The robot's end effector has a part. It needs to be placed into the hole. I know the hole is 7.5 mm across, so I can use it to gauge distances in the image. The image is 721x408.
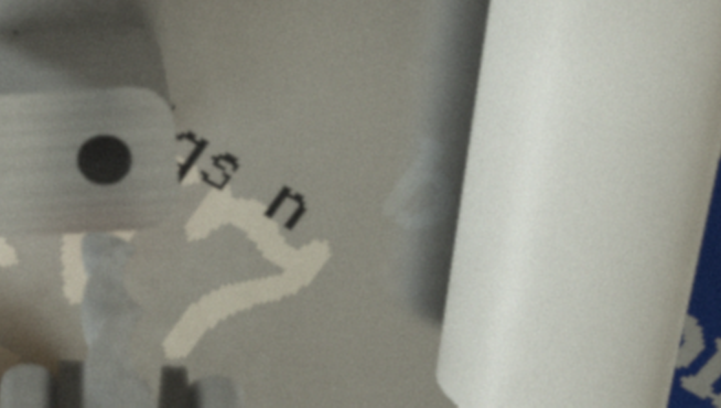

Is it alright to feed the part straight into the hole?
Not yet. Tilt the part's tail end 7.1° further from the camera, pivoting on its leading end. Then guide it straight in.
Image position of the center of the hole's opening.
(104, 160)
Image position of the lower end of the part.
(108, 245)
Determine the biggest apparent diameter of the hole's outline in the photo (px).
56 px
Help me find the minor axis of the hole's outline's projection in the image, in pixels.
51 px
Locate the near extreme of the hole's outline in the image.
(103, 134)
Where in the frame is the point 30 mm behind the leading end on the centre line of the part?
(116, 373)
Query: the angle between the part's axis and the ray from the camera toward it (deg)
22.3°
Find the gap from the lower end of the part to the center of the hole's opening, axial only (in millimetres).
22.3 mm
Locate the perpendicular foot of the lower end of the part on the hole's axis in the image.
(107, 244)
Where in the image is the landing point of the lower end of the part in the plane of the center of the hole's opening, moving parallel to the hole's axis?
(104, 161)
